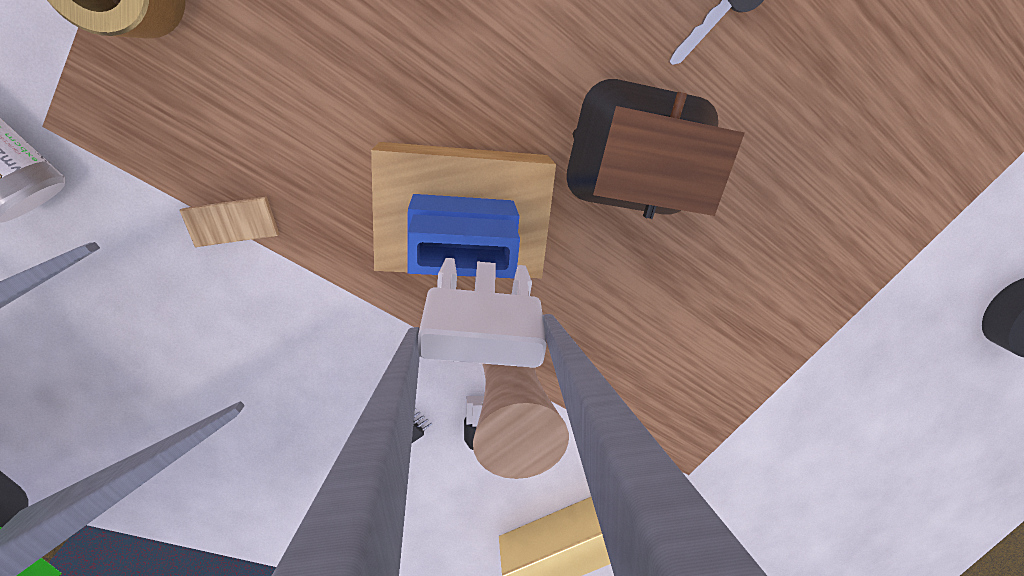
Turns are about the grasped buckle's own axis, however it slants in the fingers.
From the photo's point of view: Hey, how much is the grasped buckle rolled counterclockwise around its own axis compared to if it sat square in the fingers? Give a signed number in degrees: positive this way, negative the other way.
-10
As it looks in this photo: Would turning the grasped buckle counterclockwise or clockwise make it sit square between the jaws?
Counterclockwise
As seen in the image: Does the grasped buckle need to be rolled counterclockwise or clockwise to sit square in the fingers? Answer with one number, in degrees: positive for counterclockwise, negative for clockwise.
+10
